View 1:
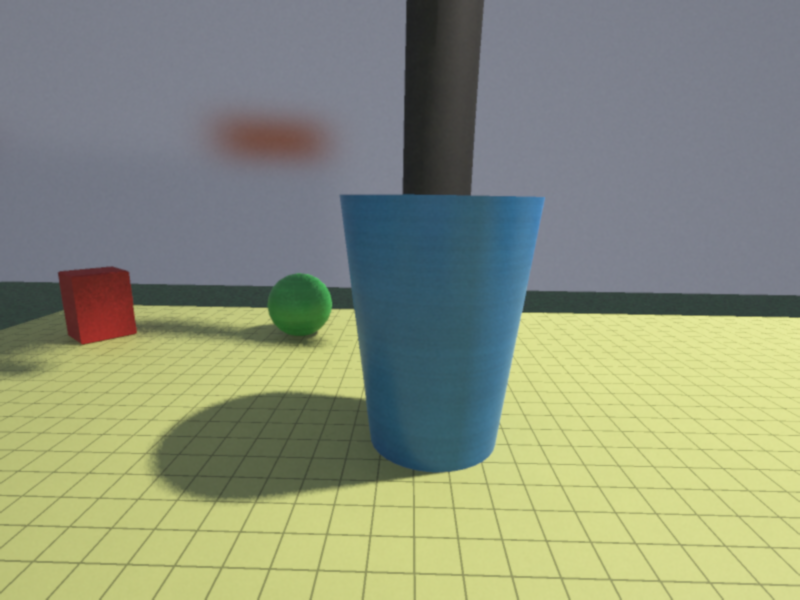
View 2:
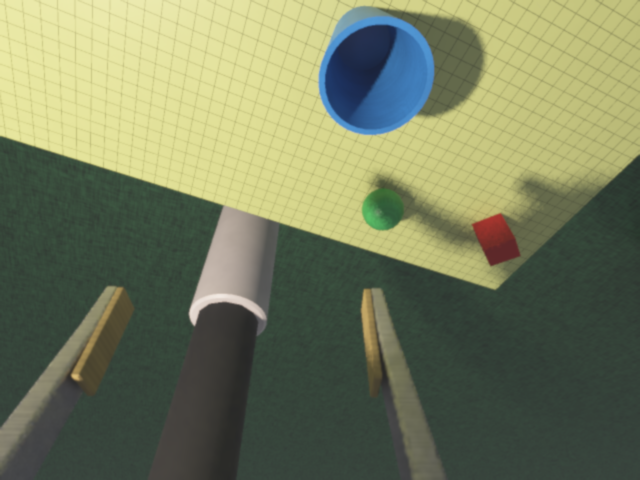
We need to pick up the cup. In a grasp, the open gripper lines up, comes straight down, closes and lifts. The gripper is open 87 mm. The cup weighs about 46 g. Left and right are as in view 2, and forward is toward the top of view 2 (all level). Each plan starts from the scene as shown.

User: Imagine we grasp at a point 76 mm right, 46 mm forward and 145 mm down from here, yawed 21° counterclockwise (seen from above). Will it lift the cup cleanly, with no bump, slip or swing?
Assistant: No.

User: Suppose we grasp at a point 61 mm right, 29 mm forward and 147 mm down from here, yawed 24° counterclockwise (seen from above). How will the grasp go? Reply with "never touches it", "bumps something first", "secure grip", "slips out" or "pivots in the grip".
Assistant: secure grip

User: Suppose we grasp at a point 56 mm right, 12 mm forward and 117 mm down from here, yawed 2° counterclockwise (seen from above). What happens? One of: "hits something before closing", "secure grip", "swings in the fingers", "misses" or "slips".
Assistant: misses
